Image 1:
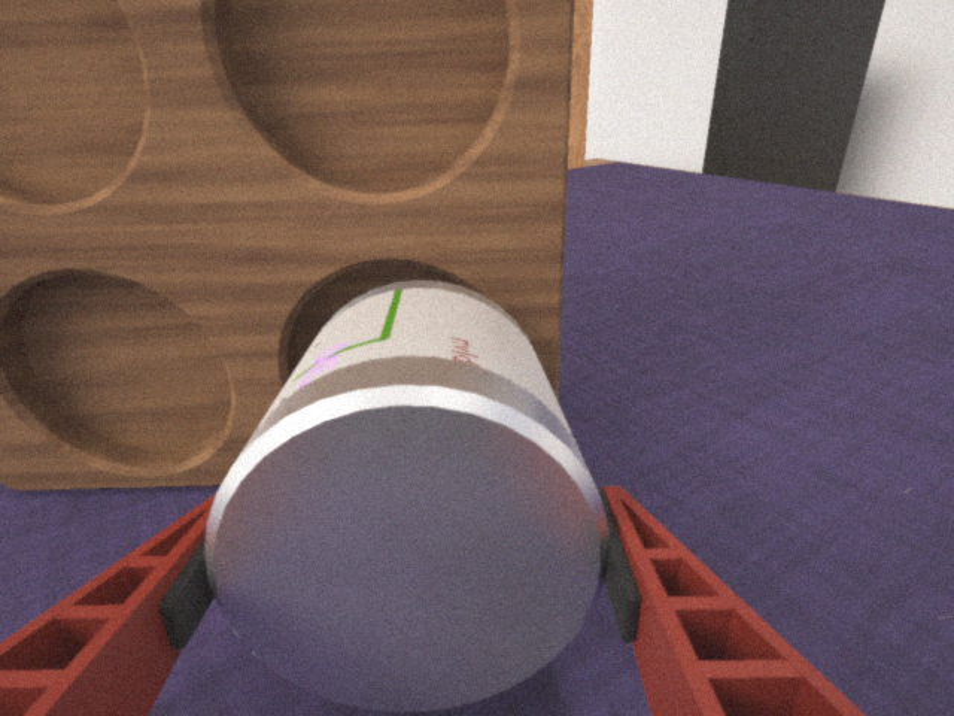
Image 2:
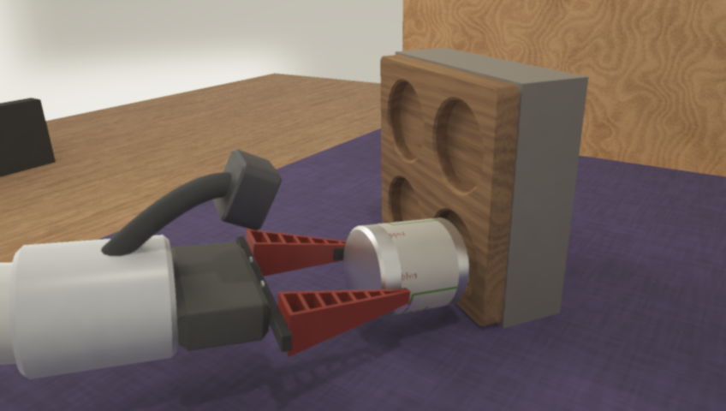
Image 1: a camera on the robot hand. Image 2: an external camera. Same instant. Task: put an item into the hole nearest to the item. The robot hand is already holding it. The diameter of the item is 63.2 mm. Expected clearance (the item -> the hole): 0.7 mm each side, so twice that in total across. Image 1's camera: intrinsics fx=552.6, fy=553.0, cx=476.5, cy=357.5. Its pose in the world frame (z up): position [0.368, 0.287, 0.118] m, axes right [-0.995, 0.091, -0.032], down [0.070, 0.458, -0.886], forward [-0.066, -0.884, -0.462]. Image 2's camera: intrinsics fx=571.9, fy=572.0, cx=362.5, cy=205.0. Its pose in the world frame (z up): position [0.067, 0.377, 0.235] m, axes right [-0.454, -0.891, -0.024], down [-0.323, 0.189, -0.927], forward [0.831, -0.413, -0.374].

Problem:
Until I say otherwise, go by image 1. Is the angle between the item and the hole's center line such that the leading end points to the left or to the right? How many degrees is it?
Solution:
2 degrees left
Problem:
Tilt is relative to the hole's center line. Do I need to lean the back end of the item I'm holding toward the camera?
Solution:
No.
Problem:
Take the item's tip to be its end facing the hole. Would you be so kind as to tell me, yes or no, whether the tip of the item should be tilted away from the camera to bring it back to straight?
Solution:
No
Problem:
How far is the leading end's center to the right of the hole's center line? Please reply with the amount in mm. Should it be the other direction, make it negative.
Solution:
7.9
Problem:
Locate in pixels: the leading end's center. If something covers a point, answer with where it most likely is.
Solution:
(424, 393)
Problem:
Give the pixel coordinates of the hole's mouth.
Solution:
(399, 374)
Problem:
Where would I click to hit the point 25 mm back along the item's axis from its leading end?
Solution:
(421, 440)
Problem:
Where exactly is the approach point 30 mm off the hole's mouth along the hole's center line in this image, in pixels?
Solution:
(383, 436)
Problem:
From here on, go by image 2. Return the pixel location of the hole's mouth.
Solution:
(451, 253)
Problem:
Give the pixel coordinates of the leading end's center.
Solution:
(445, 260)
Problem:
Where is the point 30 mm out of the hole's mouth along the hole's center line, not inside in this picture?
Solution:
(415, 261)
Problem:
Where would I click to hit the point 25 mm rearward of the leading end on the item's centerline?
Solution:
(415, 265)
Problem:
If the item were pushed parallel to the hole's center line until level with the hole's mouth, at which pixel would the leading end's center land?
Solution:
(457, 258)
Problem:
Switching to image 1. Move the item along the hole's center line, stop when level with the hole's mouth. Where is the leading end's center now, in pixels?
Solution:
(427, 375)
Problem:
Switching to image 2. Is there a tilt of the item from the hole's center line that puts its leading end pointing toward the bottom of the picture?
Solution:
yes
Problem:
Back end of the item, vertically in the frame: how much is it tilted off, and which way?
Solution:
4°, up
